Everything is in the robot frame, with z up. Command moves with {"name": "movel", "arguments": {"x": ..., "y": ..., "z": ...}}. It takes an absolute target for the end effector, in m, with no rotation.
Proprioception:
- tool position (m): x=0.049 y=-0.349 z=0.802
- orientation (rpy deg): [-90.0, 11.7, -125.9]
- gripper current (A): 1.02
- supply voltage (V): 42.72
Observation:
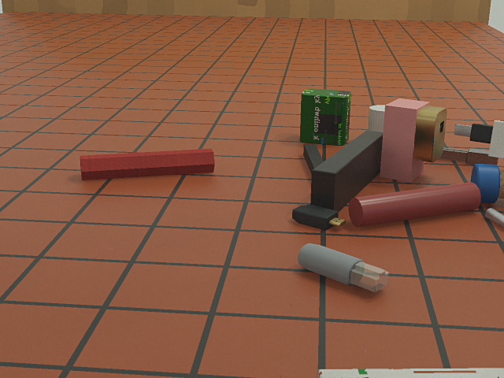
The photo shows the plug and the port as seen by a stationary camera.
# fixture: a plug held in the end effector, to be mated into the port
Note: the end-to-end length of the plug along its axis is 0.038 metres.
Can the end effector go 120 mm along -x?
{"name": "movel", "arguments": {"x": -0.071, "y": -0.349, "z": 0.802}}
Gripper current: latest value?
1.02 A
